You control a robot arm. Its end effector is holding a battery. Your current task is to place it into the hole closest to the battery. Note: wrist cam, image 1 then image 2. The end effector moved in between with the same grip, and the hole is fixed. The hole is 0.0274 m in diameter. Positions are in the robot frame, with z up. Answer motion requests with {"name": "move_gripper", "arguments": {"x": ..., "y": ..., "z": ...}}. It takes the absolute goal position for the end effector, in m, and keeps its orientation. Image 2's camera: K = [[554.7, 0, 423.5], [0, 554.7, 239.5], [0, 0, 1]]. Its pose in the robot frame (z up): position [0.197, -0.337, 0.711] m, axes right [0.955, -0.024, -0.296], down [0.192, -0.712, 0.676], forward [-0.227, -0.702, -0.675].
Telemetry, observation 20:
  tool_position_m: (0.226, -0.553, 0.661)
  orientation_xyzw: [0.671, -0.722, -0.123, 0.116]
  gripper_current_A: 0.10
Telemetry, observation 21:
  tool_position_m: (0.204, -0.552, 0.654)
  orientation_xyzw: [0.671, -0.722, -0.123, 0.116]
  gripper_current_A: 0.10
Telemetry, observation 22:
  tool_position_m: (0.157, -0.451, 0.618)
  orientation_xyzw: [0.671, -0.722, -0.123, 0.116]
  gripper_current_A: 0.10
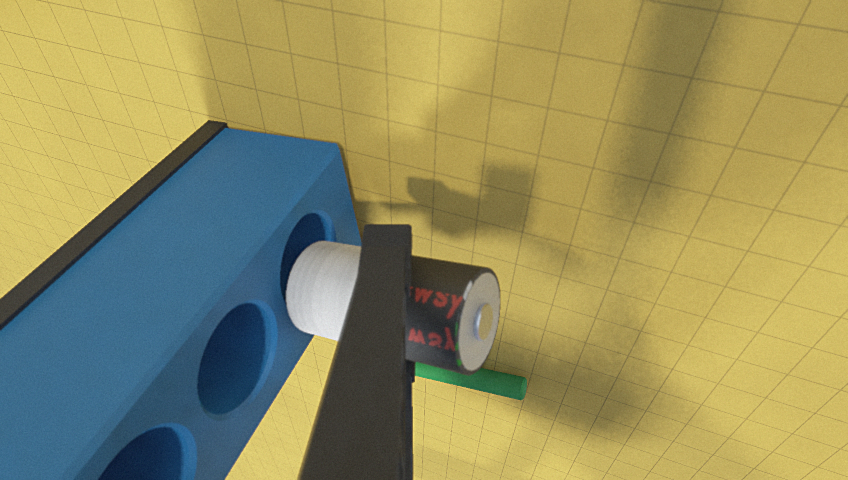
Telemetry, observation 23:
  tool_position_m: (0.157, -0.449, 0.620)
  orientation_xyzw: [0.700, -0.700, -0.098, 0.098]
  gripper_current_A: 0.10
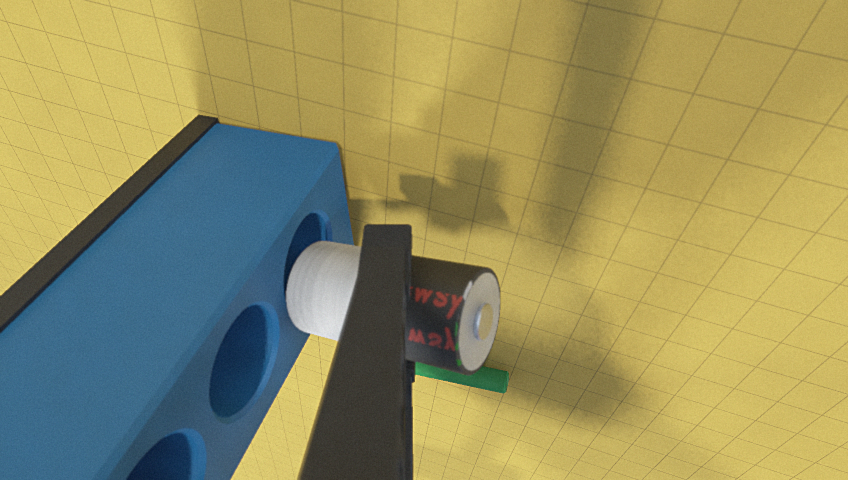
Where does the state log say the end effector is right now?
(0.157, -0.449, 0.620)
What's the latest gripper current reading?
0.10 A
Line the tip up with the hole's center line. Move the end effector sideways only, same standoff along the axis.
{"name": "move_gripper", "arguments": {"x": 0.157, "y": -0.445, "z": 0.615}}
